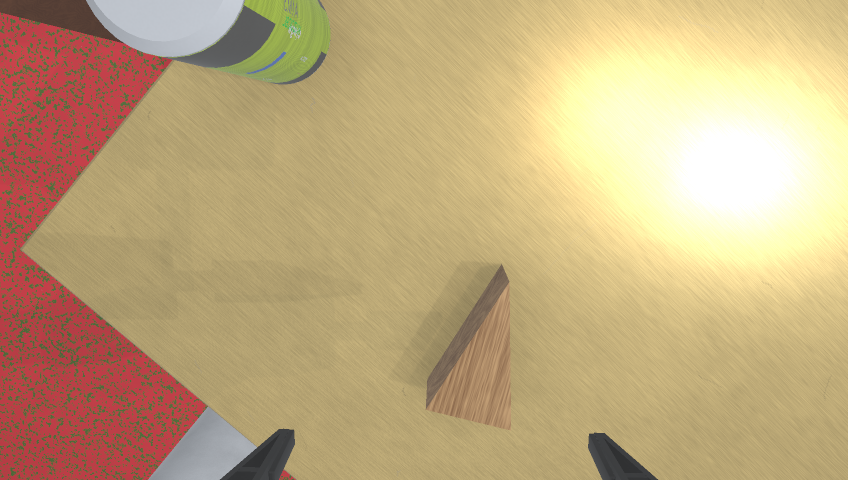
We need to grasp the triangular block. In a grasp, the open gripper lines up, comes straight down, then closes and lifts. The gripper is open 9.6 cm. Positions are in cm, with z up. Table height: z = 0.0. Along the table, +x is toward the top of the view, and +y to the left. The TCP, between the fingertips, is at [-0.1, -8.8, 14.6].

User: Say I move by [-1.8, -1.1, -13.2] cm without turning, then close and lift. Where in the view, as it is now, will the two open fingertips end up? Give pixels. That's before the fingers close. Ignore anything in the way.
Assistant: [376, 335] and [544, 336]

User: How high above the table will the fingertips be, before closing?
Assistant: 1.3 cm

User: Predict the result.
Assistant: It's held firmly, and lifts cleanly.

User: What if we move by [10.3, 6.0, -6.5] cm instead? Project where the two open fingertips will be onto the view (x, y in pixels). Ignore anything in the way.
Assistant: [178, 117] and [412, 116]

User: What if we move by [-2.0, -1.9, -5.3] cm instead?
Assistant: [374, 411] and [598, 413]

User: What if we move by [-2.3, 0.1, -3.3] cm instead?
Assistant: [317, 441] and [559, 444]

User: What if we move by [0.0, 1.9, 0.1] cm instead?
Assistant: [235, 437] and [529, 441]

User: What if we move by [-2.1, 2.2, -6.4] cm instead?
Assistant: [286, 397] and [498, 399]

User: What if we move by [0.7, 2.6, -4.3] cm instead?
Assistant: [258, 359] and [496, 362]

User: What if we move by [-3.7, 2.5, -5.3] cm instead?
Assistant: [274, 442] and [492, 445]

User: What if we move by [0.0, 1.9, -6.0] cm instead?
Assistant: [287, 358] and [506, 360]
